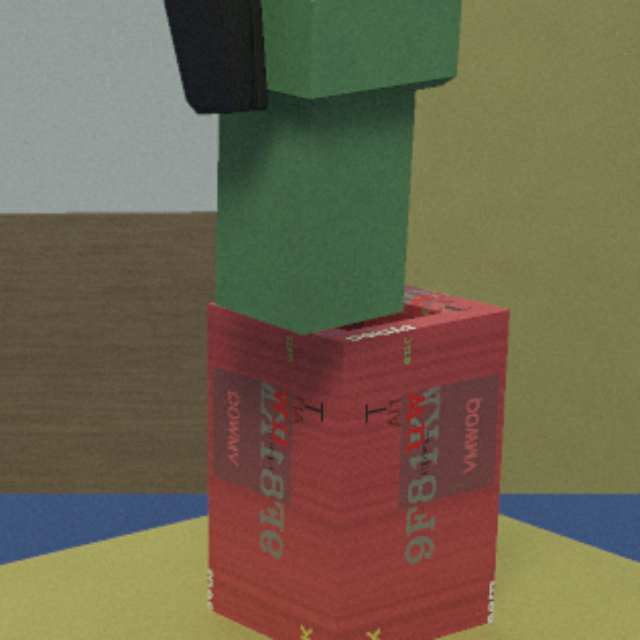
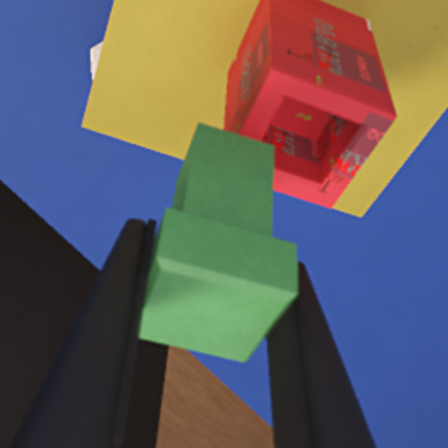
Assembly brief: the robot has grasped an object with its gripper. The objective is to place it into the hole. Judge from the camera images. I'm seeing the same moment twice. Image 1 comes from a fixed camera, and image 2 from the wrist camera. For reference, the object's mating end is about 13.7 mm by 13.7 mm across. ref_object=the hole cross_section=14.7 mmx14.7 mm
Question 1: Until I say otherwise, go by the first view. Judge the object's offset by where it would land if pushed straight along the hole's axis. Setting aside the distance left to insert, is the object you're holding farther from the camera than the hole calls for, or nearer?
Nearer
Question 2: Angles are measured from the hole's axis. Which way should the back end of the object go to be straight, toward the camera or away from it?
Away from the camera, by 3°.
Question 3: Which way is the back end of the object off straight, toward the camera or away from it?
Toward the camera, by 3°.
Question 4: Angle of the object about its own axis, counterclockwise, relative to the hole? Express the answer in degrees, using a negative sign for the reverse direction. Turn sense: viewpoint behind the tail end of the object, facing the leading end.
3
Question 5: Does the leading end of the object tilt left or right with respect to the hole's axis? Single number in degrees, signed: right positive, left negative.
-1
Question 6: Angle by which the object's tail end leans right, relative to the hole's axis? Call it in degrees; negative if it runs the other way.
1
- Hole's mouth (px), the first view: [357, 306]
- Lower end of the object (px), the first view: [308, 308]
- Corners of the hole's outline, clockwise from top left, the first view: [261, 304], [364, 286], [453, 308], [349, 328]
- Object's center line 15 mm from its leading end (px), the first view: [314, 160]
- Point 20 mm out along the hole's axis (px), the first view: [362, 116]
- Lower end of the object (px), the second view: [224, 162]
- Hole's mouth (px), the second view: [304, 146]
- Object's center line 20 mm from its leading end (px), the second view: [214, 248]
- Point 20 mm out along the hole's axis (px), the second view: [311, 225]
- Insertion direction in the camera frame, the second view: [0.04, -0.70, 0.72]
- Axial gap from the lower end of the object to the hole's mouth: 2.8 mm
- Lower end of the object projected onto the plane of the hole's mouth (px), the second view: [224, 152]
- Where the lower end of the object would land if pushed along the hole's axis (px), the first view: [308, 335]
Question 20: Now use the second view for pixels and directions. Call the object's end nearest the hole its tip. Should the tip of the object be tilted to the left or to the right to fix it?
The tip should be tilted to the left.
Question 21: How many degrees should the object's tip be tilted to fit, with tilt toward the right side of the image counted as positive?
-2°
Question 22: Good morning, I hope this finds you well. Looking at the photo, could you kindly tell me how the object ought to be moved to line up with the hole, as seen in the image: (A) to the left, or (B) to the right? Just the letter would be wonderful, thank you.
B
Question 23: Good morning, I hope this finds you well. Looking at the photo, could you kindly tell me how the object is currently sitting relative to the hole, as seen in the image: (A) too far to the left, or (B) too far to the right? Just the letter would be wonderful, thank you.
A
